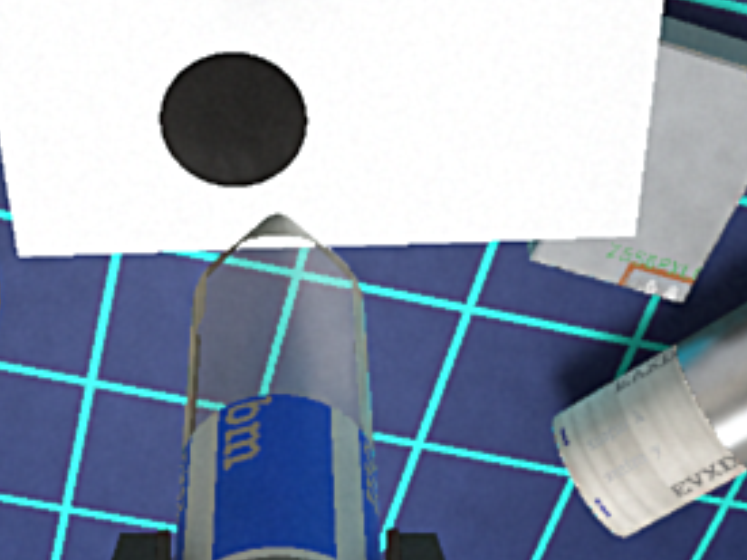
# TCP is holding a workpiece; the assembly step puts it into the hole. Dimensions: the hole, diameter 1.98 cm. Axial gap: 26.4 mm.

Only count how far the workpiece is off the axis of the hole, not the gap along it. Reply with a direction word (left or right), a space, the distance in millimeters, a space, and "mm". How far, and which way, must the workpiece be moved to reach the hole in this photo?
left 6 mm
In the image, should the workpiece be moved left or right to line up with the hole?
Left
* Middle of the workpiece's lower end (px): (278, 229)
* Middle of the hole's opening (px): (233, 121)
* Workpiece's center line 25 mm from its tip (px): (278, 351)
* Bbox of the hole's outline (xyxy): [158, 50, 308, 188]
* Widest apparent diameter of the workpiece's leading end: 40 px
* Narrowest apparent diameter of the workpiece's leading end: 35 px
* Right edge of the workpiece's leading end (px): (298, 230)
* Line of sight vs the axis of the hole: 27°
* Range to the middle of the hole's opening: 22.4 cm
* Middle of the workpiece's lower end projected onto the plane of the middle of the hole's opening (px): (278, 123)
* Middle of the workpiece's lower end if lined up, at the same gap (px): (229, 227)
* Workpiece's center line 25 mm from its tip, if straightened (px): (278, 351)
